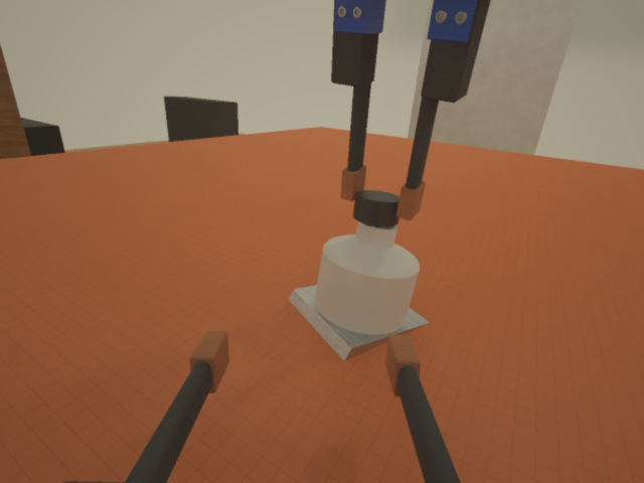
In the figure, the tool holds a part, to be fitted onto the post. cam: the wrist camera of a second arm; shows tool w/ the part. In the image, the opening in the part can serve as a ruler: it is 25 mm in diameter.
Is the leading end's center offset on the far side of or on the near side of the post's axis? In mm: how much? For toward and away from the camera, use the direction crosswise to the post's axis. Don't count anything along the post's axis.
Unclear from this view: somewhere between 5.0 mm to the near side and 5.0 mm to the far side. A closer look or another angle would help.
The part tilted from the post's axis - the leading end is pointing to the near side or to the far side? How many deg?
0.9° to the far side
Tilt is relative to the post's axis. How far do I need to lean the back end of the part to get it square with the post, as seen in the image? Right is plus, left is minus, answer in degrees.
3.0°
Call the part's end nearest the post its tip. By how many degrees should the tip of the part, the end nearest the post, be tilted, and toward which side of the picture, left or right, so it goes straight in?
3.0° to the left
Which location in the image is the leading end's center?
(375, 219)
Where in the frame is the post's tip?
(378, 222)
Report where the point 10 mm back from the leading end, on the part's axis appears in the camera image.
(377, 203)
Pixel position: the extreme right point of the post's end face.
(396, 226)
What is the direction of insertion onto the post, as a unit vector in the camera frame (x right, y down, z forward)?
[-0.16, 0.93, 0.33]
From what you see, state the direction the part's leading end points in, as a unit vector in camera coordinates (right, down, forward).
[-0.10, 0.94, 0.34]
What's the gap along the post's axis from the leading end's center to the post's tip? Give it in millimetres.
2.3 mm
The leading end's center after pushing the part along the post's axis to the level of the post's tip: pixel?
(374, 222)
